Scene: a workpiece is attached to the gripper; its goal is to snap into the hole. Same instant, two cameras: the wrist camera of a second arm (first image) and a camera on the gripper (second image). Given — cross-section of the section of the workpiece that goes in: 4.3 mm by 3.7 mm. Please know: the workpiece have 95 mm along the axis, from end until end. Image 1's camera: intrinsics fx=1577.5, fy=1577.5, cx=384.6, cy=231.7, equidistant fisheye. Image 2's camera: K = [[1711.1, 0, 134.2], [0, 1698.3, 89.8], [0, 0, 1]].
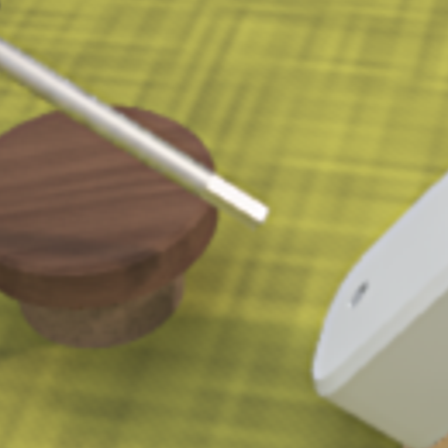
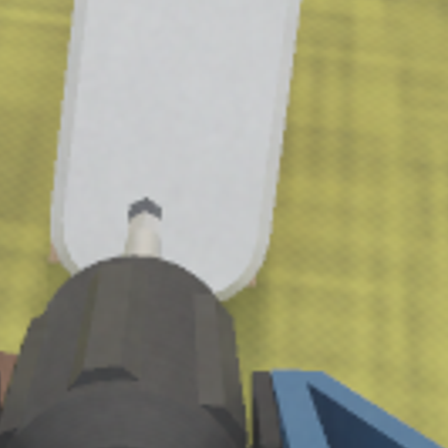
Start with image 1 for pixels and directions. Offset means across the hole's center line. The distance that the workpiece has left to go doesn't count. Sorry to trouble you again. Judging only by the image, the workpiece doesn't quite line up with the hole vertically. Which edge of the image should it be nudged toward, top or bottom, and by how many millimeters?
Bottom, 1.9 mm
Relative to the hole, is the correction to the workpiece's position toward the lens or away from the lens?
Away from the lens
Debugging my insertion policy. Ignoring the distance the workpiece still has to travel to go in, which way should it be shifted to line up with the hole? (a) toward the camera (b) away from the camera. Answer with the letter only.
b
